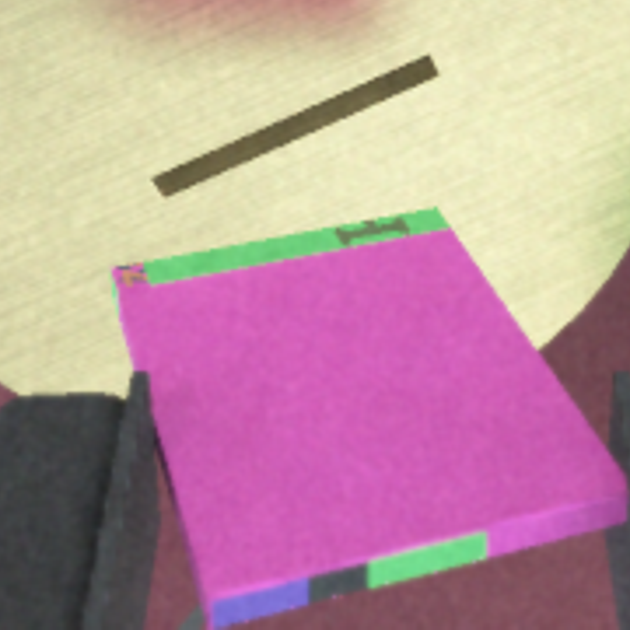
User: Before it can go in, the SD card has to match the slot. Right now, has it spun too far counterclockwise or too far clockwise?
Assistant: clockwise

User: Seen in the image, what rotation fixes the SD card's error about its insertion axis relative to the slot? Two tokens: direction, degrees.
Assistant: anticlockwise 25

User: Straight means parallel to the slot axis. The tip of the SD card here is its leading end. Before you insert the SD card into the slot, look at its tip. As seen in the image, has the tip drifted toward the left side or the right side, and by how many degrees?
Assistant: The left side, 10 degrees

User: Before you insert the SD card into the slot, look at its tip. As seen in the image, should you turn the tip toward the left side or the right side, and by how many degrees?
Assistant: The right side, 10 degrees

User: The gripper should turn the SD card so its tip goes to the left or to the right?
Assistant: So the tip goes to the right.

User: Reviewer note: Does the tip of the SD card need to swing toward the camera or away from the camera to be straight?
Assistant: The tip needs to swing 10° toward the camera.

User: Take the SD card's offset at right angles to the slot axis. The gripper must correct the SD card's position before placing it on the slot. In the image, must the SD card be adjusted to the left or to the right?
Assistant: To the right
